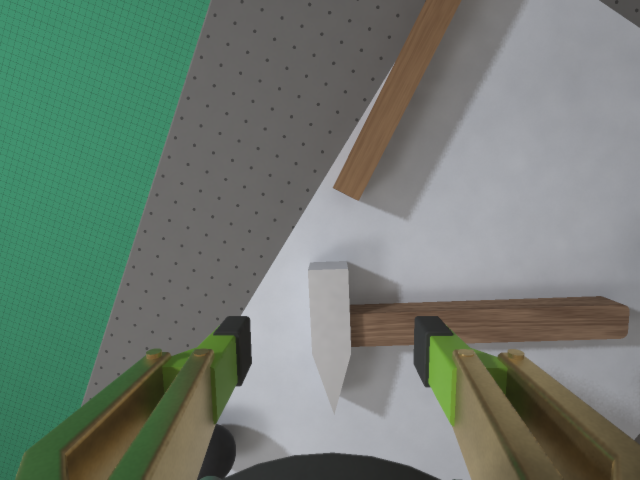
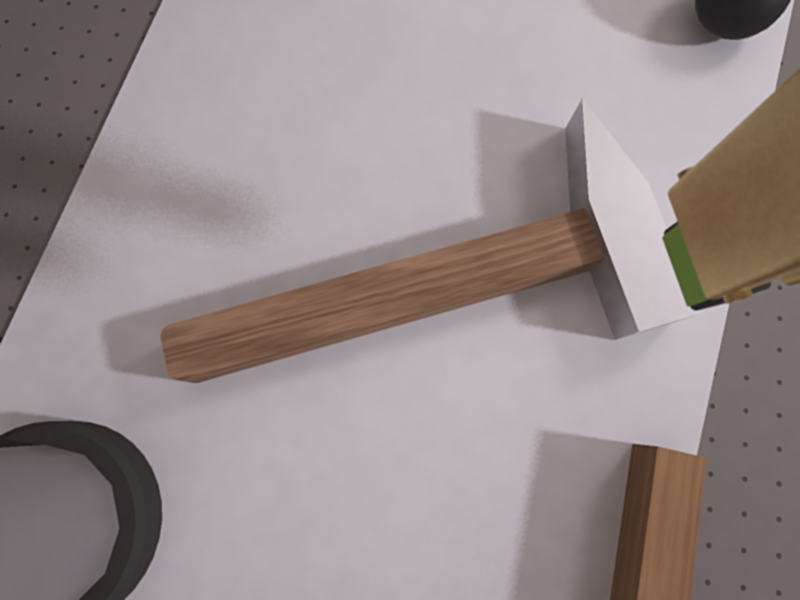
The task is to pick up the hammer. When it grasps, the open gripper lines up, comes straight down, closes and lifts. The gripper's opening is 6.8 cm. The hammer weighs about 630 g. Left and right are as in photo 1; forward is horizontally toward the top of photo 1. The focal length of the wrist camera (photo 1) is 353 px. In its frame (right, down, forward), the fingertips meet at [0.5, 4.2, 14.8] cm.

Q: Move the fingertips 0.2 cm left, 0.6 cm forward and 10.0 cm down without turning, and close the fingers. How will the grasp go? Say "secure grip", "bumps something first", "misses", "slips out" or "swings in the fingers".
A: misses

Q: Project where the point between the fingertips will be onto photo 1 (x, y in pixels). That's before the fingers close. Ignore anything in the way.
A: [328, 272]
